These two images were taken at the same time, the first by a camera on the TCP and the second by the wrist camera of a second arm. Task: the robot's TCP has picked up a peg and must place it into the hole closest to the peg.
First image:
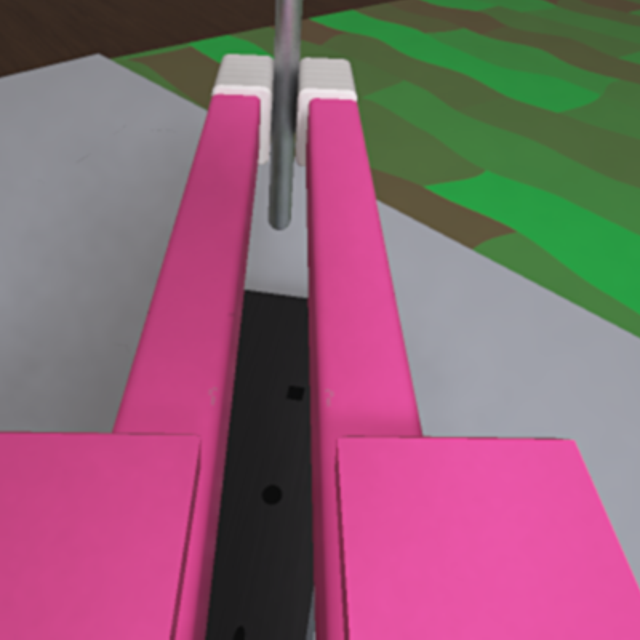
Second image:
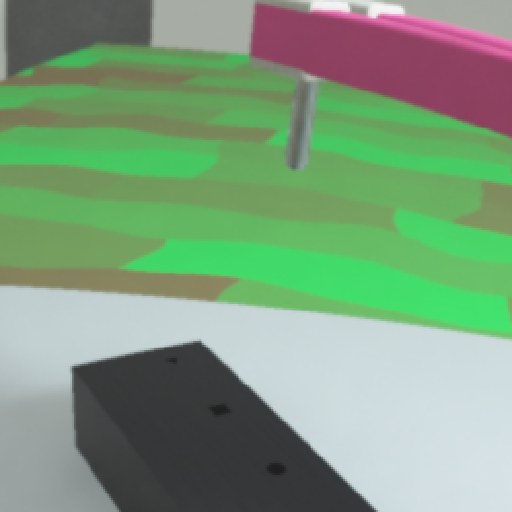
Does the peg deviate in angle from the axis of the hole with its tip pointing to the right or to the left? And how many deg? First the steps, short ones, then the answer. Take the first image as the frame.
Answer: Tip at (279, 227)
50 mm back along its center line: (288, 12)
If it were straight, that would be at (282, 8)
The difference has a component of 6.0 px to the right
At about 5.23 px/mm, that's 6.0 / 5.23 = 1.1 mm
Its back end leans asin(1.1 / 50) = 1° that way, so its tip points to the left
Final answer: left, 1°
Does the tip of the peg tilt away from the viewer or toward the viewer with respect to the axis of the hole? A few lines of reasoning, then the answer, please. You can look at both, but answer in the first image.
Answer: Tip at (279, 227)
50 mm back along its center line: (288, 12)
If it were straight, that would be at (282, 8)
The difference has a component of 3.0 px toward the viewer
At about 1.5 px/mm, that's 3.0 / 1.5 = 2.0 mm
Its back end leans asin(2.0 / 50) = 2° that way, so its tip points away from the viewer
Final answer: away
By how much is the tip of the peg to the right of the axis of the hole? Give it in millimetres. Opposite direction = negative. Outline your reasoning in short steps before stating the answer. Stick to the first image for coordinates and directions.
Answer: Tip at (279, 227), hole at (272, 494)
Gap along the axis ≈ 77.2 mm
Pushed straight in, it lands at (274, 479)
Its miss has a component of 2.1 px to the right
Scale that way ≈ 3.91 px/mm
Offset = 2.1 / 3.91 = 0.5 mm
Final answer: 0.5
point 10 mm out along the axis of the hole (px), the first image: (272, 466)
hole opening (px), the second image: (276, 468)
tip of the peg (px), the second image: (294, 169)
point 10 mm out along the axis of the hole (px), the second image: (279, 436)
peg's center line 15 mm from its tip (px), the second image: (304, 104)
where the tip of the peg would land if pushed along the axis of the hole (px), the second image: (267, 460)
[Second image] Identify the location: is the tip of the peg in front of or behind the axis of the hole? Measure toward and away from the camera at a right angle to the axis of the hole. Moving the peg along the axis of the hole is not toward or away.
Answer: behind
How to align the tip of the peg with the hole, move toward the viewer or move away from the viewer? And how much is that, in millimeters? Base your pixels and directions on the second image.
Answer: toward, 3.3 mm
